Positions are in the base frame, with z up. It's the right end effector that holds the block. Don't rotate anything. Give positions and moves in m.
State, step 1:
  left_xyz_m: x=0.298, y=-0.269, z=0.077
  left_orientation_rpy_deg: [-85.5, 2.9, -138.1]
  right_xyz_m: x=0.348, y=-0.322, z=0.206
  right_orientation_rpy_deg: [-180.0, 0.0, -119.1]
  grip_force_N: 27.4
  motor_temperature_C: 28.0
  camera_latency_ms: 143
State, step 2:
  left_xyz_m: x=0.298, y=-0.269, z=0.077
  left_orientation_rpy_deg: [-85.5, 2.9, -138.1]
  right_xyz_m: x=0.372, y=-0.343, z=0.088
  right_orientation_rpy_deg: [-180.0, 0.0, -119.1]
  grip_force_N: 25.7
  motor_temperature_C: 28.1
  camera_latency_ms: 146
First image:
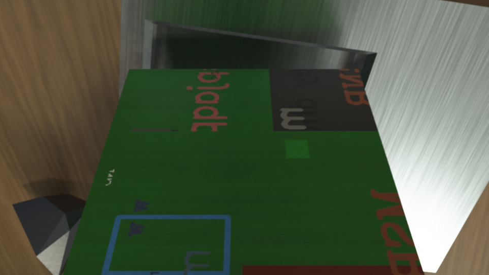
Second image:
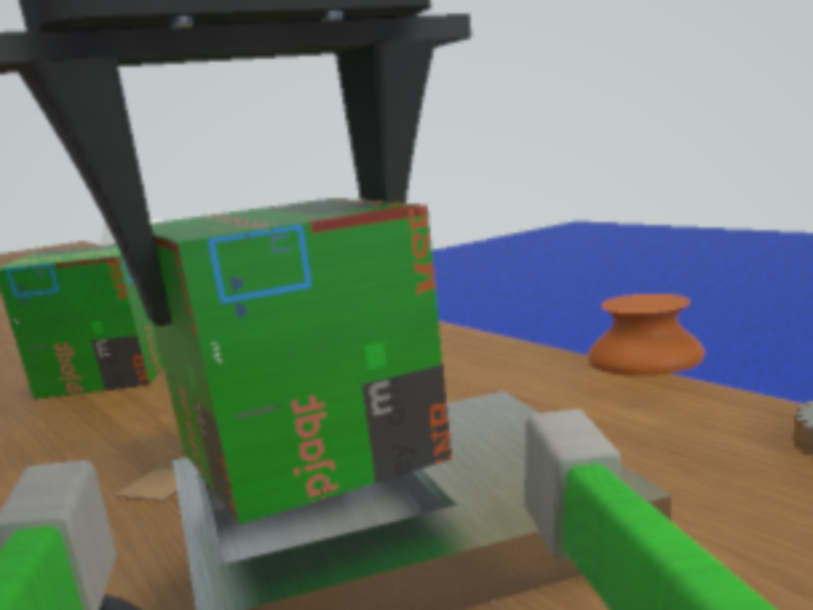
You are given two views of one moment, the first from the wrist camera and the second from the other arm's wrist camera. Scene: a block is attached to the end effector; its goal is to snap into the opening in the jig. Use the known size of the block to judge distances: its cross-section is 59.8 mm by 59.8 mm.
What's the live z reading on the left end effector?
0.077

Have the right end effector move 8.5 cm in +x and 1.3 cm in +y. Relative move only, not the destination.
x=0.085, y=0.013, z=0.000
